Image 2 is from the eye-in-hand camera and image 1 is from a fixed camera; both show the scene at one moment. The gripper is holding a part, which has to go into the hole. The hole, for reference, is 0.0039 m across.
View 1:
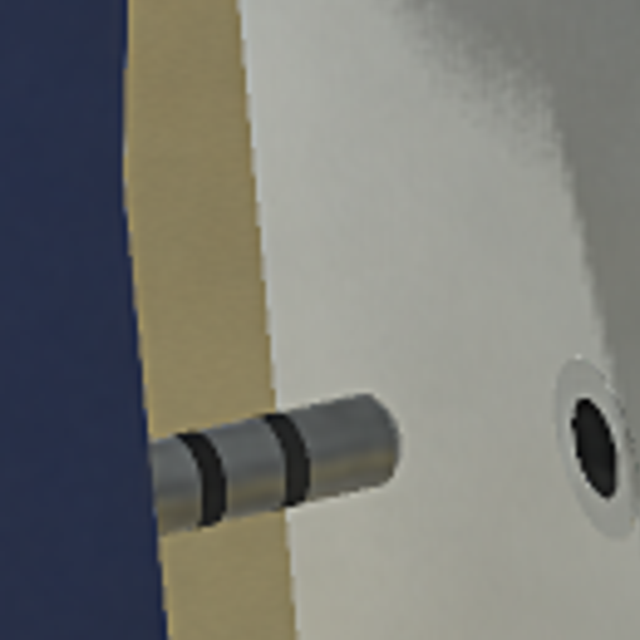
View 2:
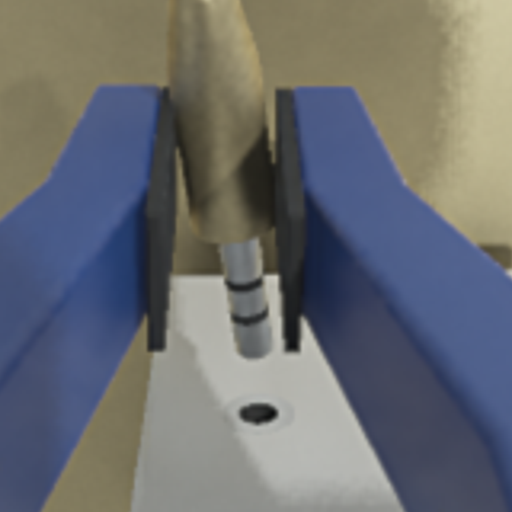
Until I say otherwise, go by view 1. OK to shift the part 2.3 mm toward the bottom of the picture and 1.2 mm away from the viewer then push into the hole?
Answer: Not yet. Swing the part's tail end 7° away from the viewer, pivoting on its leading end. Then make that move, and slide it straight in.
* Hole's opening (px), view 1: (596, 448)
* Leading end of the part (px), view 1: (384, 436)
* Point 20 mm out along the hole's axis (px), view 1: (107, 571)
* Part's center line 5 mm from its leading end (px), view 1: (267, 463)
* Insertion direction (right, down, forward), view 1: [0.92, -0.20, 0.33]
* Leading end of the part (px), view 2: (255, 352)
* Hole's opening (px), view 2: (258, 413)
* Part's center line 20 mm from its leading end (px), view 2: (226, 159)
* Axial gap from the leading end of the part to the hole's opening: 8.6 mm
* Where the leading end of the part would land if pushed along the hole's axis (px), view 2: (256, 429)
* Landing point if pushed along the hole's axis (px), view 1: (593, 384)
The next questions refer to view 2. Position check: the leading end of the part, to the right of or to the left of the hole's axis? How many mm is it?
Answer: 0.2 mm left
